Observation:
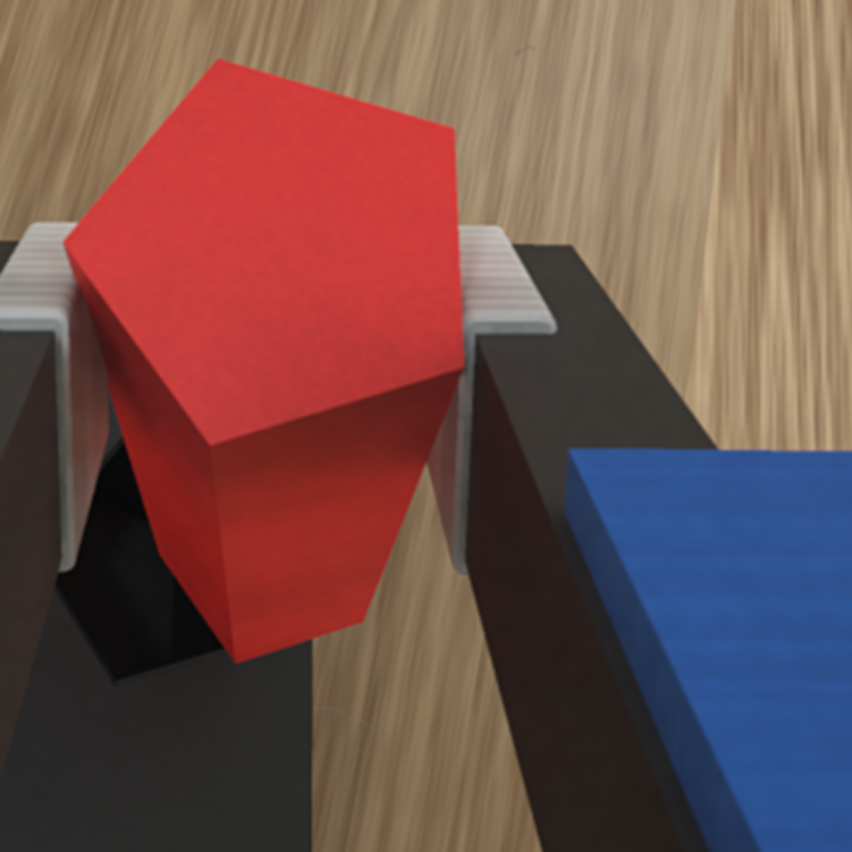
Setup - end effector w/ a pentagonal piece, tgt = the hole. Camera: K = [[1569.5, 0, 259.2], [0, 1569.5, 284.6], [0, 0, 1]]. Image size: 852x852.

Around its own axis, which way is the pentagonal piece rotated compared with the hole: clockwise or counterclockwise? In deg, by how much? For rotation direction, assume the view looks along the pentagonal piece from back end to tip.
0 deg
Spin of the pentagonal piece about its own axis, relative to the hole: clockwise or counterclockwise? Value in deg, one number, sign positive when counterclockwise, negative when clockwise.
0
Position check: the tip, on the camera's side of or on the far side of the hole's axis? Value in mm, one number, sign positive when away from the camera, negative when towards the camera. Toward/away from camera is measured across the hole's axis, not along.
12.5
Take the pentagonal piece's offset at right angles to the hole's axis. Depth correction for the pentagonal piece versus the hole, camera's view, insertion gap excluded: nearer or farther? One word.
nearer
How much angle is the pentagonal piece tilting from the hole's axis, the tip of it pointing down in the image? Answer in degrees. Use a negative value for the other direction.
11
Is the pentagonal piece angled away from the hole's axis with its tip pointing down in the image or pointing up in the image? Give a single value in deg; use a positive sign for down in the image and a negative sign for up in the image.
11
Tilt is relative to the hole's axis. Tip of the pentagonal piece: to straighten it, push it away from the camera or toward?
Toward
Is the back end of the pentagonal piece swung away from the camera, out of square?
No
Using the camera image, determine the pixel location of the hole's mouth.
[160, 558]
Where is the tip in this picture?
[271, 555]
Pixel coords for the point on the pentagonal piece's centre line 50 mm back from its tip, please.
[274, 481]
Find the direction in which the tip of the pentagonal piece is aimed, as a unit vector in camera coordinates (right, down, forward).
[0.00, 0.35, 0.94]
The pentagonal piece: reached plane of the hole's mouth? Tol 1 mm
No
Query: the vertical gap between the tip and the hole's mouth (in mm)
16.0 mm
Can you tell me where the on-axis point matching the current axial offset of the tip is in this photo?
[188, 546]
